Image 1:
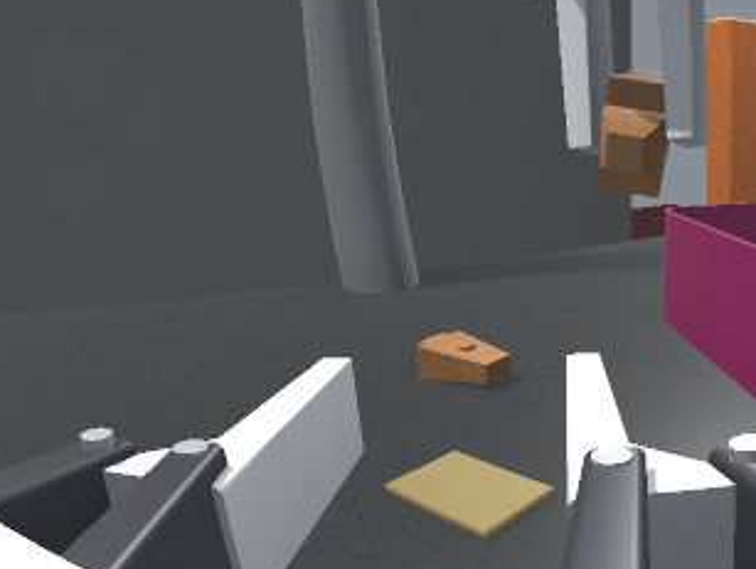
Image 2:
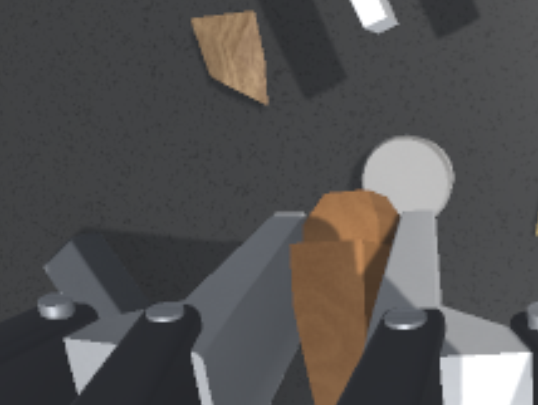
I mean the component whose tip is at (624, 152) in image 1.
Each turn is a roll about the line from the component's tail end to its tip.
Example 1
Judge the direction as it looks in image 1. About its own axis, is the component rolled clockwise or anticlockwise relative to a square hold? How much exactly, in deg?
16° clockwise

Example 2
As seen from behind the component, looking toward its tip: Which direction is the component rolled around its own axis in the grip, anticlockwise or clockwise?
anticlockwise

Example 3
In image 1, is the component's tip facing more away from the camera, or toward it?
toward

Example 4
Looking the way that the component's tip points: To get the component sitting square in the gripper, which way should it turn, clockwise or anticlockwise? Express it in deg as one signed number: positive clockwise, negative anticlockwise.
16

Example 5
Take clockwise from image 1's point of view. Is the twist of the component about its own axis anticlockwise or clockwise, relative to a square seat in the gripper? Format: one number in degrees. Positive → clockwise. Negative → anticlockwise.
16
